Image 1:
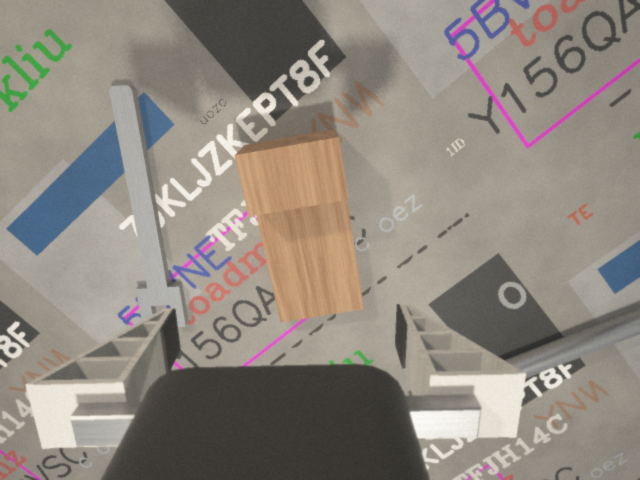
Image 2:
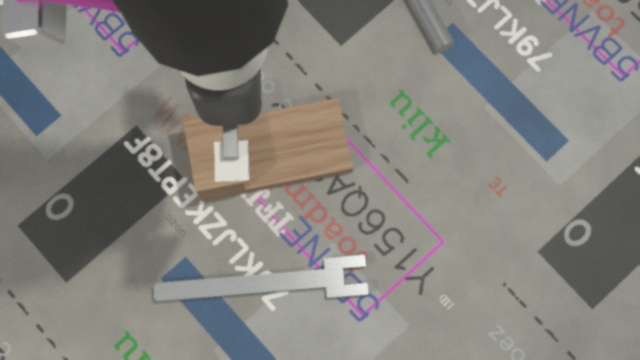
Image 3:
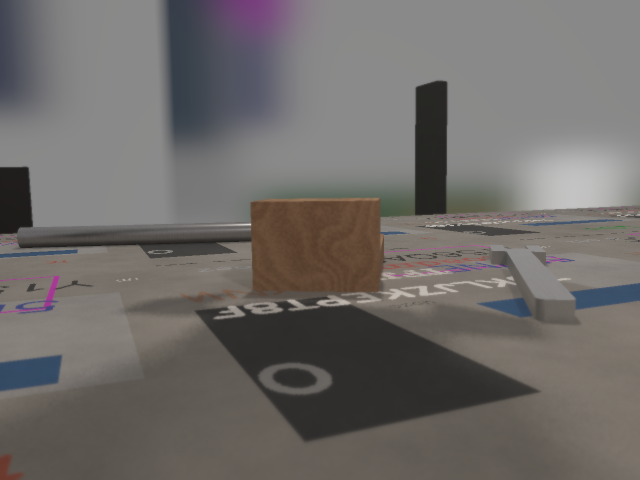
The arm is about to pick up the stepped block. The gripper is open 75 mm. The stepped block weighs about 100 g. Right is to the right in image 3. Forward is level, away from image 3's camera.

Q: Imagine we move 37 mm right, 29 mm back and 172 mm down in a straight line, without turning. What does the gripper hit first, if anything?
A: The stepped block
